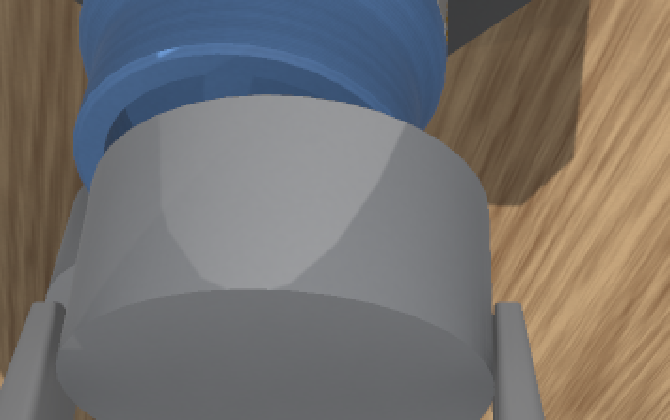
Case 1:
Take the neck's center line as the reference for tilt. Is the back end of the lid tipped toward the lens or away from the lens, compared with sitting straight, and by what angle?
Away from the lens, 8°
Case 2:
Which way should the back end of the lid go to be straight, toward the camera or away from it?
Toward the camera, by 8°.
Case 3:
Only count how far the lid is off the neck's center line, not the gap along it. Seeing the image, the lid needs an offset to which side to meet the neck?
The left
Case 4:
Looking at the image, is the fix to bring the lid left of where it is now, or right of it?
The fix is to bring it left.
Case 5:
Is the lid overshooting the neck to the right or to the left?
right
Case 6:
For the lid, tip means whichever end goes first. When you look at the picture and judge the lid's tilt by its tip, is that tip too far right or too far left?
The tip is too far left.
